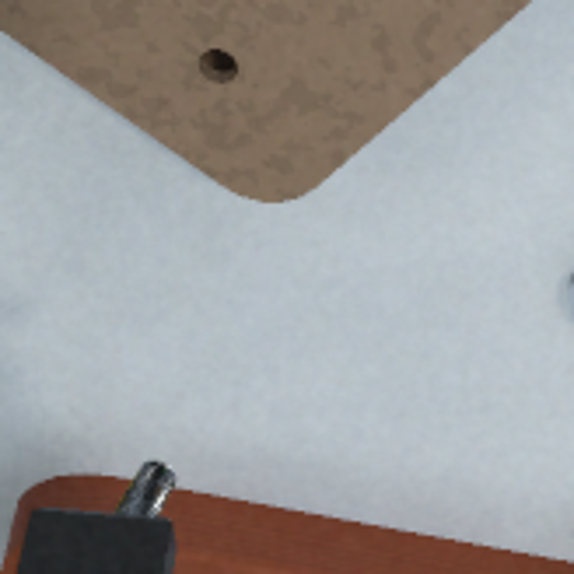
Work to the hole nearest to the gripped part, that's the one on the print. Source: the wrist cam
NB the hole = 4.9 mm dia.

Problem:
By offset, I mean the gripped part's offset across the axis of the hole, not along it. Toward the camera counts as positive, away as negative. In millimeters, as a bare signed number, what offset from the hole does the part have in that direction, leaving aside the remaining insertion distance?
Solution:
-1.2

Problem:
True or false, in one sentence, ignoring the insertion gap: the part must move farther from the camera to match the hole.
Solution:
False, it must not move farther from the camera.

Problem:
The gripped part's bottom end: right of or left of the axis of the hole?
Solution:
right

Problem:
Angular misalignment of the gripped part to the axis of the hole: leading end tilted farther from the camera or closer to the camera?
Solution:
farther

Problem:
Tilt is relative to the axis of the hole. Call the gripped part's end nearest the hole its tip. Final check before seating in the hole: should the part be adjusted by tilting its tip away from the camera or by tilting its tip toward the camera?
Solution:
It should be adjusted by tilting its tip 11° toward the camera.

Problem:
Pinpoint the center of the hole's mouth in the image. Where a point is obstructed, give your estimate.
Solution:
(218, 66)

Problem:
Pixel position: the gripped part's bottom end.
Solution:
(158, 474)

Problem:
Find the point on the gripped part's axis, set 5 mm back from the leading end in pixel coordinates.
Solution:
(141, 504)

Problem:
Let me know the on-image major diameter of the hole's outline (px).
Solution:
40

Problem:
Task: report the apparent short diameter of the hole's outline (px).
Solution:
32

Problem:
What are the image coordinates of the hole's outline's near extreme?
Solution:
(221, 50)

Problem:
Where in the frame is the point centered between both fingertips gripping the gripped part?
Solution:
(117, 565)

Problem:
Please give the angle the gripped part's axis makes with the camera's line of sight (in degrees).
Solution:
45

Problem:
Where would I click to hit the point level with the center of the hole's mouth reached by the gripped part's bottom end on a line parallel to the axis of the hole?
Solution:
(230, 77)

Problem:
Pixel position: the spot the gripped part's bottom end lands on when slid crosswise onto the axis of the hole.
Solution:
(142, 464)
